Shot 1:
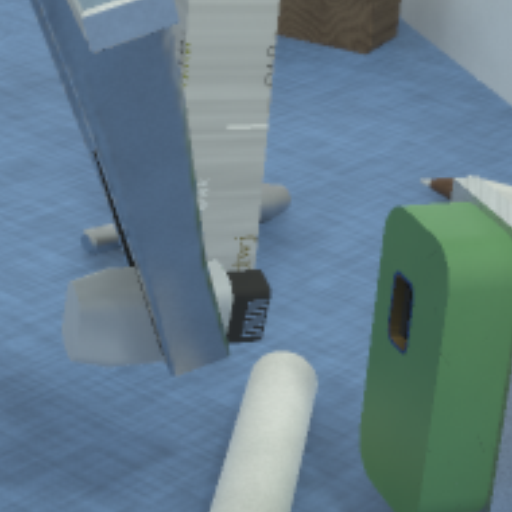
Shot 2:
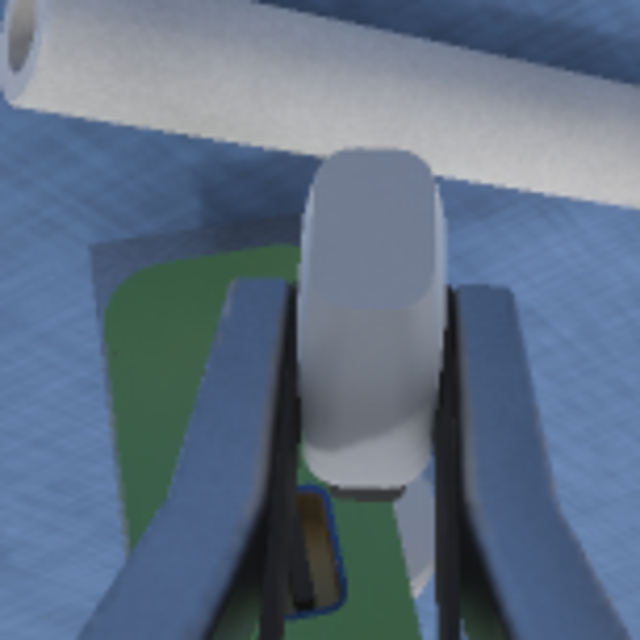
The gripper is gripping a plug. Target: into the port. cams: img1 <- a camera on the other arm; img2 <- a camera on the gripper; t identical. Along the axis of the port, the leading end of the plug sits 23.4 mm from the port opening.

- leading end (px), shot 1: (260, 305)
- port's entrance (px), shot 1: (400, 312)
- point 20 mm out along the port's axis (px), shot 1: (293, 321)
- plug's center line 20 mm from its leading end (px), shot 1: (148, 314)
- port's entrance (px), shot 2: (296, 551)
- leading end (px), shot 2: (368, 438)
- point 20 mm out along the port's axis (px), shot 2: (291, 466)
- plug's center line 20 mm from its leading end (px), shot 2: (371, 322)
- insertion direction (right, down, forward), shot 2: [-0.06, 0.55, 0.83]
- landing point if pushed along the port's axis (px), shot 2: (364, 540)
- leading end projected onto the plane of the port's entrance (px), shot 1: (385, 294)

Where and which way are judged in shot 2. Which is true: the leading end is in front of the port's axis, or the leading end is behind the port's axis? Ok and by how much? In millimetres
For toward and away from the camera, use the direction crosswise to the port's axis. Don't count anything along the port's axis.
0.9 mm behind

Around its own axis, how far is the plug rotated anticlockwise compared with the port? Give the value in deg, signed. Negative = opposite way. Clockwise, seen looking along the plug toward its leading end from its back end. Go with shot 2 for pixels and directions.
-13

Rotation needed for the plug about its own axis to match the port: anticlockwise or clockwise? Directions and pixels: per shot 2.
anticlockwise

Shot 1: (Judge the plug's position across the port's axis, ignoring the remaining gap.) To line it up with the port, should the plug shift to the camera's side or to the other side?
the camera's side

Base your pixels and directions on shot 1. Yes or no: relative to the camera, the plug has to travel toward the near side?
Yes
